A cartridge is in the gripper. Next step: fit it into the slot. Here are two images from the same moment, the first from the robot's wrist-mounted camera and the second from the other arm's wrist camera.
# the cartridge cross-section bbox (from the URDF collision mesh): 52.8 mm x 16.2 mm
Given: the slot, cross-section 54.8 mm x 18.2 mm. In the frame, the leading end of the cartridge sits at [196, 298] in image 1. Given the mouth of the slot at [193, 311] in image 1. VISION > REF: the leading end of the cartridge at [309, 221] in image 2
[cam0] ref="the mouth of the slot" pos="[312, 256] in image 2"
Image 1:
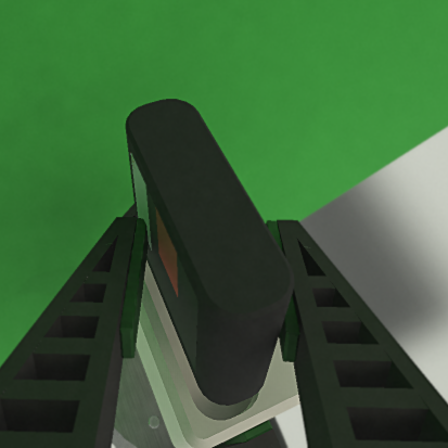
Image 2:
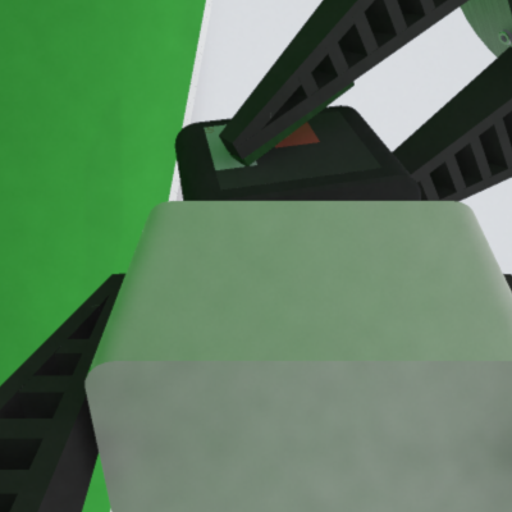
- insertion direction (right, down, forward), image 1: [-0.08, 0.48, 0.87]
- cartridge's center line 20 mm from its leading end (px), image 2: [289, 180]
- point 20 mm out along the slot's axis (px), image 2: [310, 206]
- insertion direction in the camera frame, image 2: [0.00, 0.48, -0.88]
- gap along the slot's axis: 12.8 mm
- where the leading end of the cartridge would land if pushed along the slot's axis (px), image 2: [310, 254]
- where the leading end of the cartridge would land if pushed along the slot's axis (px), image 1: [191, 310]
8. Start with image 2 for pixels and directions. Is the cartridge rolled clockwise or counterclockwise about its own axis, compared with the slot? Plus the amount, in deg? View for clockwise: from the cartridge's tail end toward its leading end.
2° clockwise
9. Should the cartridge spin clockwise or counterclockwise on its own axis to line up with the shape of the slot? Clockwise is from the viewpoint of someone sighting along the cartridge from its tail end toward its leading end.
counterclockwise
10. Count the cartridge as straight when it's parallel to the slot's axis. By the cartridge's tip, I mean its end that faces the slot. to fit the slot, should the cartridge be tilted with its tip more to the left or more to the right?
left
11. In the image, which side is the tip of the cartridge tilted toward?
Right
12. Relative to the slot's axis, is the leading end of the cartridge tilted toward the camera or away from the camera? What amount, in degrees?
1° away
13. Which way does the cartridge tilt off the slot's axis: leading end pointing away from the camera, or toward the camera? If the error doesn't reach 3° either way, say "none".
none
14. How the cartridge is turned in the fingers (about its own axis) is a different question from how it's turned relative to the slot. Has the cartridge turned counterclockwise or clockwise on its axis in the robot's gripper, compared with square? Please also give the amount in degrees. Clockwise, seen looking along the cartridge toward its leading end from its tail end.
23° counterclockwise
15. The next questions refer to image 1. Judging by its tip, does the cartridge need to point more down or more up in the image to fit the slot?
up
